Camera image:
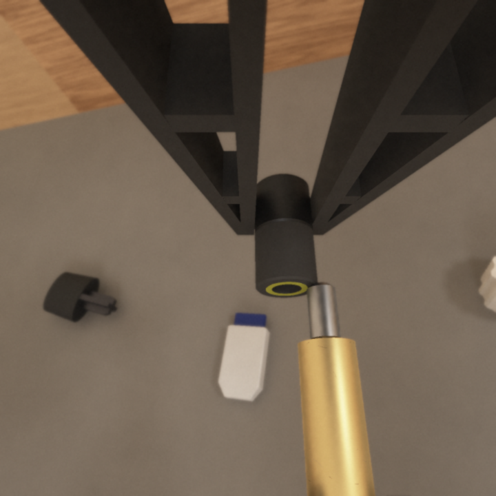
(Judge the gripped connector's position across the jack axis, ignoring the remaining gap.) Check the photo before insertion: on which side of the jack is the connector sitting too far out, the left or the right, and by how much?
The right, 6.6 mm
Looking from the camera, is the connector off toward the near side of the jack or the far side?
Near side
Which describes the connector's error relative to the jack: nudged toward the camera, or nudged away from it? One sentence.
It's nudged toward the camera.
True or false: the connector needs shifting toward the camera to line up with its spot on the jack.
False
